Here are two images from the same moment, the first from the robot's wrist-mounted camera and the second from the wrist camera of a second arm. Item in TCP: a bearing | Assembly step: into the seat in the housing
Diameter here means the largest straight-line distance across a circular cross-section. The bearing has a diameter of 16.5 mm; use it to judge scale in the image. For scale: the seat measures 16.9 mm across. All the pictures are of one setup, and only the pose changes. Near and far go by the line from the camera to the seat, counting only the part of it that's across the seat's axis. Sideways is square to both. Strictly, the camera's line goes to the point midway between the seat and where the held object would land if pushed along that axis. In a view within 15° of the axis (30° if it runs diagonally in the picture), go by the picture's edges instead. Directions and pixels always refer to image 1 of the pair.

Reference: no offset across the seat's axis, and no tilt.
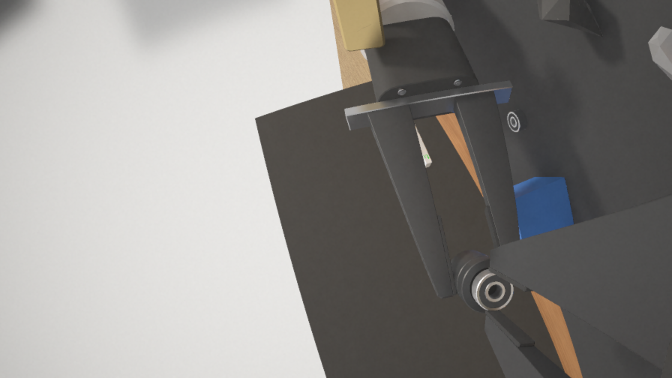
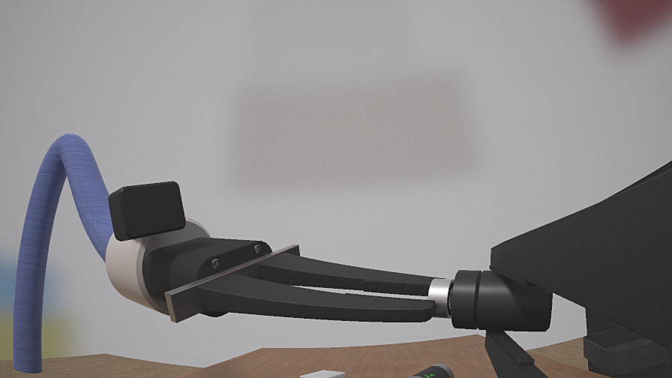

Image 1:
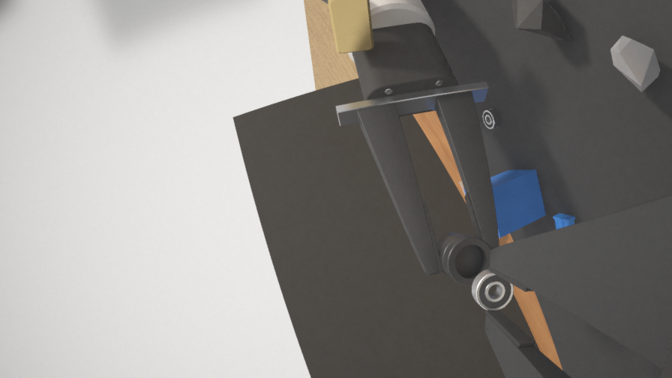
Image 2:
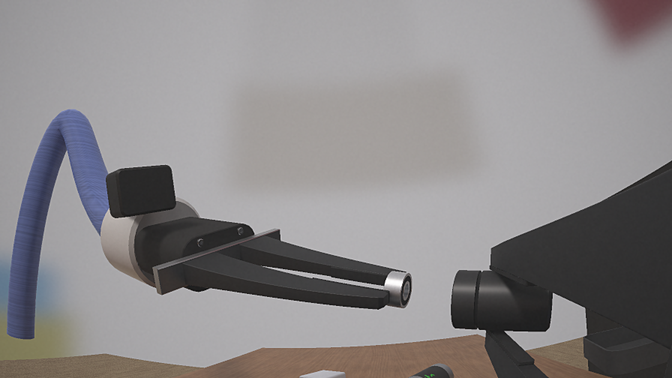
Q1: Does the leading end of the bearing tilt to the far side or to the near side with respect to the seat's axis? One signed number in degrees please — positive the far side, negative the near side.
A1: 4

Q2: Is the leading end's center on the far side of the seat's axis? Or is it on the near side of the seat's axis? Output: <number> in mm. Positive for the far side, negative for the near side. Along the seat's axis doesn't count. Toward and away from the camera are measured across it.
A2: 4.1

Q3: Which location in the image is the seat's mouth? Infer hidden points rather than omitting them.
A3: (471, 261)

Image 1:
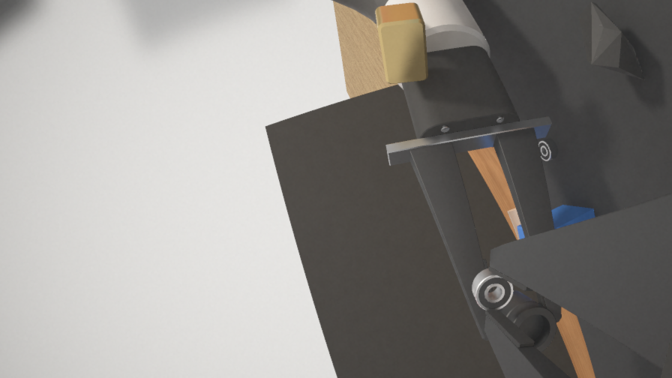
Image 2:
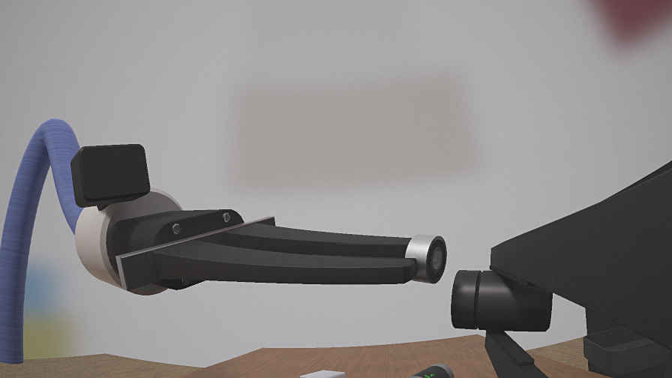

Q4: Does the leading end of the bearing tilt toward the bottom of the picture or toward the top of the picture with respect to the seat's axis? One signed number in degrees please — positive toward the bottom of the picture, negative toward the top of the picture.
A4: -11

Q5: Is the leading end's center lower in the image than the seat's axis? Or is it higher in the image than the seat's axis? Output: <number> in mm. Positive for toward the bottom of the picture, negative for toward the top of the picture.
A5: -23.5

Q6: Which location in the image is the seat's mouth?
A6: (533, 332)

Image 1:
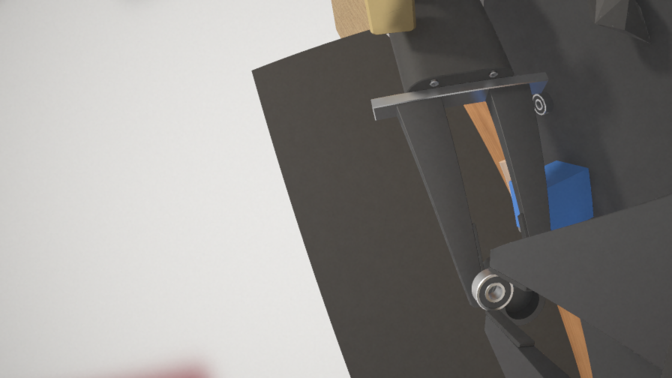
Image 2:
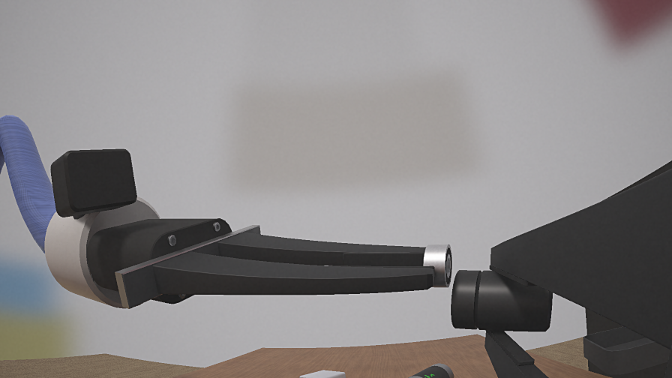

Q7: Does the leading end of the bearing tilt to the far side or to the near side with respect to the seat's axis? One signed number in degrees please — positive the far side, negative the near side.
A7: 2

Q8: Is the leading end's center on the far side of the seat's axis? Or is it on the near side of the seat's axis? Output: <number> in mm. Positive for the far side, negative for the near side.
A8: -18.5

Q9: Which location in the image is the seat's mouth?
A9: (522, 302)

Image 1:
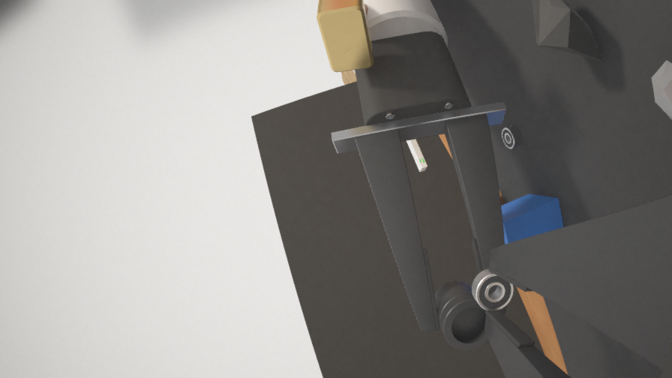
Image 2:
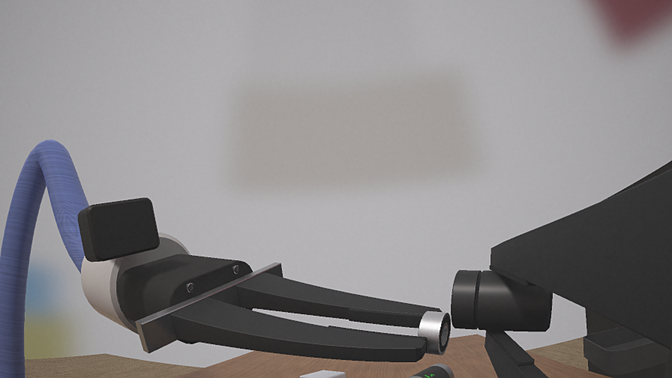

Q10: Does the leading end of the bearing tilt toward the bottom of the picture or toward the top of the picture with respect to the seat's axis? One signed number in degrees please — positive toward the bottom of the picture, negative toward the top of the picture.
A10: -2

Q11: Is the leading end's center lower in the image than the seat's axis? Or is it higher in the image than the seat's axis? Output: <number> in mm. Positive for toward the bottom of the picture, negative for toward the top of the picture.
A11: -17.5

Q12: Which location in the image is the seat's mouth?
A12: (470, 325)
